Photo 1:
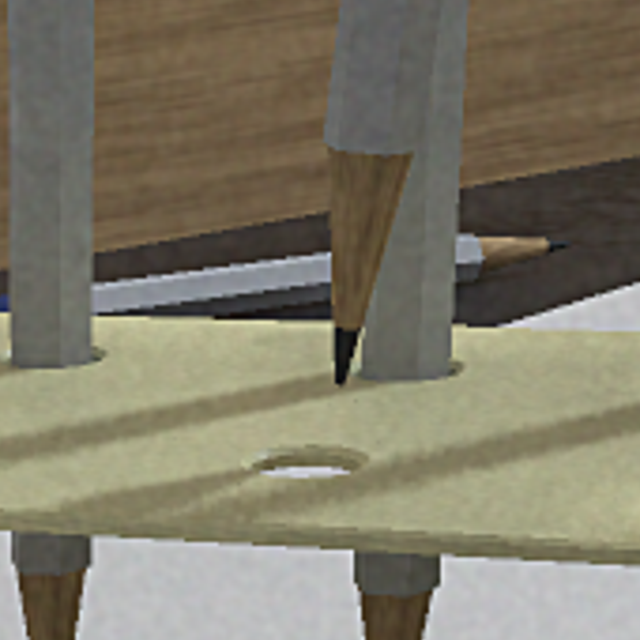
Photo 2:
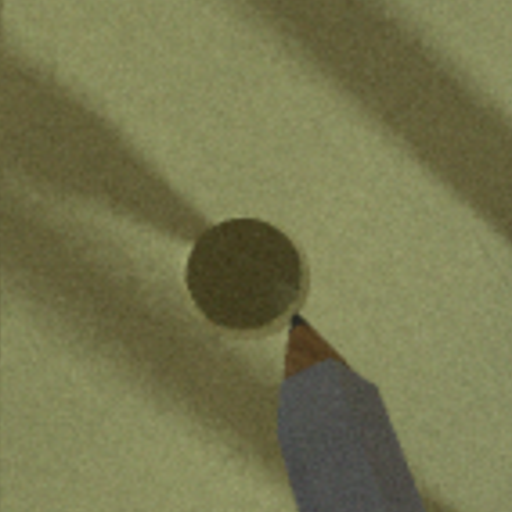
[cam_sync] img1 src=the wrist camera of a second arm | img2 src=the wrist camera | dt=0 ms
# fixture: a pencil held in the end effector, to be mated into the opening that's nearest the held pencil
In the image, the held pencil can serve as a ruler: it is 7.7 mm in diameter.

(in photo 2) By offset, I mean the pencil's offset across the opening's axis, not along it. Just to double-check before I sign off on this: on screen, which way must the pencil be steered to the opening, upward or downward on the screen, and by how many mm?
Upward, 2 mm
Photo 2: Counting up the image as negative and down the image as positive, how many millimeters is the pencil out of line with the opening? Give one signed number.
+2 mm
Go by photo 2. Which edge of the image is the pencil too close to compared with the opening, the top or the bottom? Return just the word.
bottom
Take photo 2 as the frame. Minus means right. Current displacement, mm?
-3 mm
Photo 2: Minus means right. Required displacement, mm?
3 mm
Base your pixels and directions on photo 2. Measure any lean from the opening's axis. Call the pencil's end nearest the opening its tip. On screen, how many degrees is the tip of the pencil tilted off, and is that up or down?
5°, up
